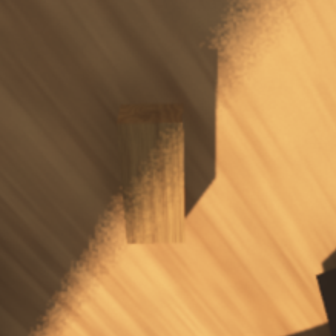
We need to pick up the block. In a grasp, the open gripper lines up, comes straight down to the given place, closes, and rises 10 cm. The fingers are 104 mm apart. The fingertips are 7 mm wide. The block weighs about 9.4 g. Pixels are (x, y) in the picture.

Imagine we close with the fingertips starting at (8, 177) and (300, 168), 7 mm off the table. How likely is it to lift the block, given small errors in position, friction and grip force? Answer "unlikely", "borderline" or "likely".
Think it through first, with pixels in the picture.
Way in: clear.
The fingers overlap it by 8 mm from their tips.
Width at the pads: 20 mm
Once gripped, the pads press on it head-on.
Weight: about 9.4 g
Center of mass: (153, 175), 1 mm horizontally from the middle of where it's gripped
The pads can hold that.
Answer: likely
